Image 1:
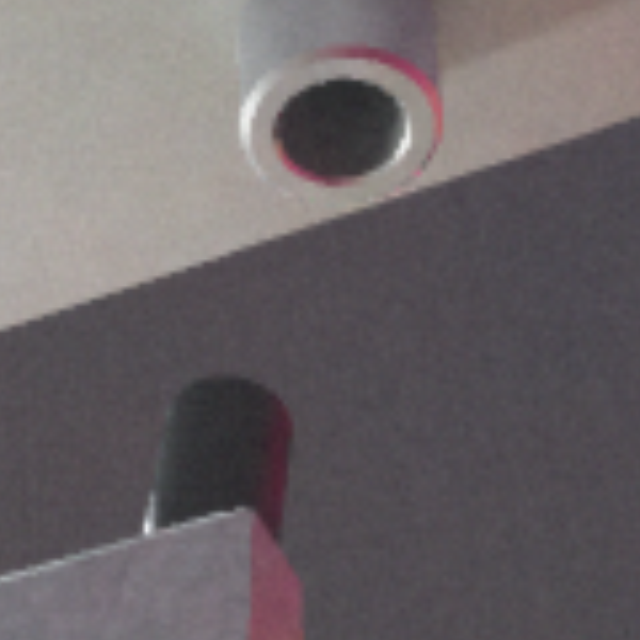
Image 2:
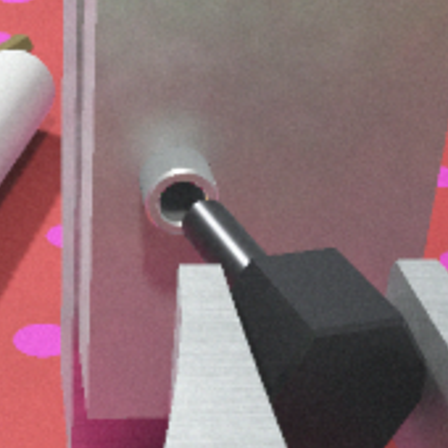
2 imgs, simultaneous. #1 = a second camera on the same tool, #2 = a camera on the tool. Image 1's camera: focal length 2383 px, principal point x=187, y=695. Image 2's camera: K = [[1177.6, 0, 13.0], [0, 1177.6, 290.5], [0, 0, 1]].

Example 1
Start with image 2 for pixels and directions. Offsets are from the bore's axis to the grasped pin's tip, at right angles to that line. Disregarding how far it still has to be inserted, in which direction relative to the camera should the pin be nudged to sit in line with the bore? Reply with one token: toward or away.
away

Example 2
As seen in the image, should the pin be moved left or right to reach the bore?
Left

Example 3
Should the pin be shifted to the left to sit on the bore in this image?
Yes

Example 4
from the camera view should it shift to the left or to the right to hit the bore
to the left

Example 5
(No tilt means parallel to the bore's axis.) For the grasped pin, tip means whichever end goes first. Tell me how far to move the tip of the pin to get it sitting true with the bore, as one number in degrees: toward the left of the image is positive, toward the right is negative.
-12°

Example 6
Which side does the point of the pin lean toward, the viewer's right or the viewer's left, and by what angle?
The viewer's left, 12°

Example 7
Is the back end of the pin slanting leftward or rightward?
It slants rightward.
